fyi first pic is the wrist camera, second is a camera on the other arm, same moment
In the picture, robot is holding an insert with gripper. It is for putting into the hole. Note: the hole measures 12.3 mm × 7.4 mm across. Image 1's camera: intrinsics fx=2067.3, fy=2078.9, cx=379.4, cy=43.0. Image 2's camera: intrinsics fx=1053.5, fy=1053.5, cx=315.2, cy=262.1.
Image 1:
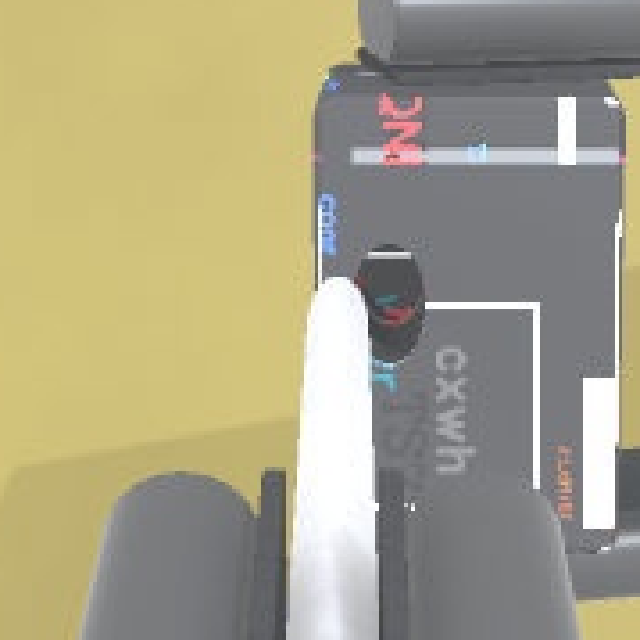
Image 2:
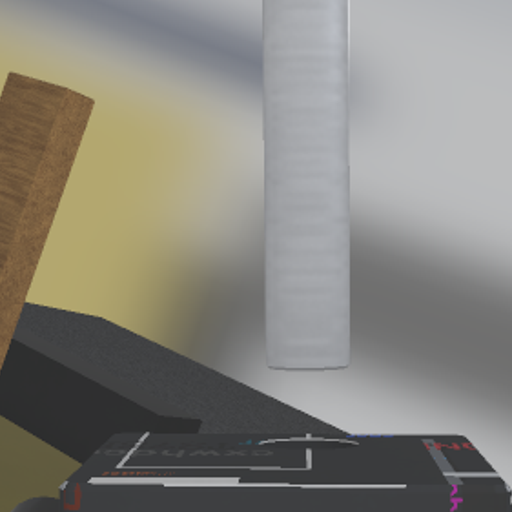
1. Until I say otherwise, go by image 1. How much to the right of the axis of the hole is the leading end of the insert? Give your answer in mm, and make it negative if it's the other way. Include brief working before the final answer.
Tip at [338, 330], hole at [389, 304]
Gap along the axis ≈ 8.8 mm
Pushed straight in, it lands at [341, 305]
Its miss has a component of 46.8 px to the left
Scale that way ≈ 10.07 px/mm
Offset = 46.8 / 10.07 = 4.6 mm
Answer: -4.6

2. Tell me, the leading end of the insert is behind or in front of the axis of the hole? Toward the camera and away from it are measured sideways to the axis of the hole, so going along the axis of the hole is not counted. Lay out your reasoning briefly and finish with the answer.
Image 1: tip at [338, 330], hole at [389, 304]
Image 2: tip at [308, 367], hole at [309, 443]
Let g be the gap along the axis, d the offset away from image 1's camera, and s the offset to the right in image 1
s ≈ -4.6 mm
In image 1 it looks 2.8 mm out along the axis: 0.26 g + 0.96 d + 0.04 s = 2.8
In image 2 it looks 9.5 mm out along the axis: 0.98 g + 0.02 d - 0.18 s = 9.5
Solving: g = 8.8 mm, d = 0.7 mm
Answer: behind

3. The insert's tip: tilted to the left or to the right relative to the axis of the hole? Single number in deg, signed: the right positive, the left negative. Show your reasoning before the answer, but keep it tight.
Tip at [338, 330]
50 mm back along its center line: [334, 534]
If it were straight, that would be at [307, 524]
The difference has a component of 28.2 px to the right
At about 14.05 px/mm, that's 28.2 / 14.05 = 2.0 mm
Its tail end leans asin(2.0 / 50) = 2° that way, so its tip points to the left
Answer: -2
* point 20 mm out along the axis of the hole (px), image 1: [384, 363]
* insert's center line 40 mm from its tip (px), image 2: [305, 50]
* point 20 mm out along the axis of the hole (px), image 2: [310, 280]
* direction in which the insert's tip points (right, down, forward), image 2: [0.01, 1.00, 0.05]
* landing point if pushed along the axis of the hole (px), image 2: [307, 436]
